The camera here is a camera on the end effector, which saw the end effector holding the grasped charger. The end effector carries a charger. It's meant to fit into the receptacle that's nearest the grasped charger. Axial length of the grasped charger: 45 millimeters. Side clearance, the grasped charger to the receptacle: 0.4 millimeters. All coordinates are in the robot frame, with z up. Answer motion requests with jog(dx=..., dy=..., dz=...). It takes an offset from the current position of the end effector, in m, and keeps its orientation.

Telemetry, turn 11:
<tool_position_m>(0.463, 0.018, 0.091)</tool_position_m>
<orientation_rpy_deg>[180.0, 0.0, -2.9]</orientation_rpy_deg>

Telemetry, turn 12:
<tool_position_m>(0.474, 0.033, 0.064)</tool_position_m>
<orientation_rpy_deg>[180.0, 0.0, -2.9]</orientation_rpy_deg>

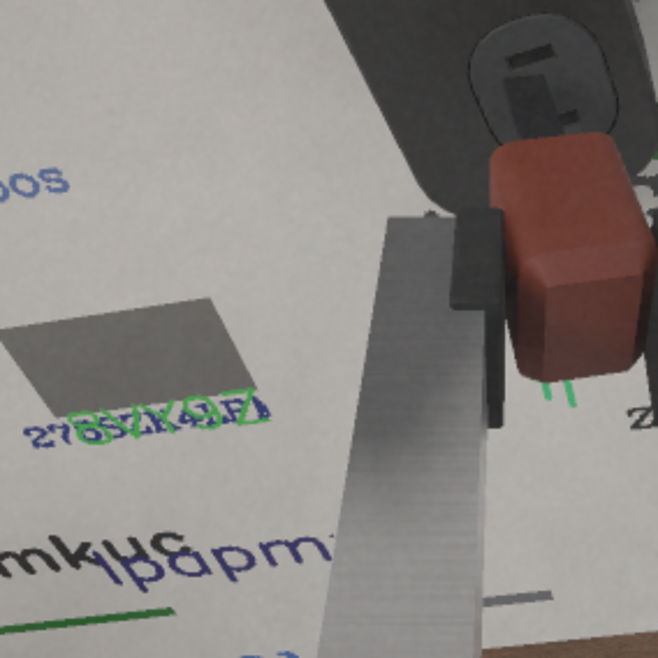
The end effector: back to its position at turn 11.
jog(dx=-0.011, dy=-0.015, dz=0.027)
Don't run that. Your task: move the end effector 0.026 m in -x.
jog(dx=-0.026, dy=0.000, dz=0.000)
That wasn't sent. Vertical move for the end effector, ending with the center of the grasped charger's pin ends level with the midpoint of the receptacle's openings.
jog(dx=0.000, dy=0.000, dz=-0.004)
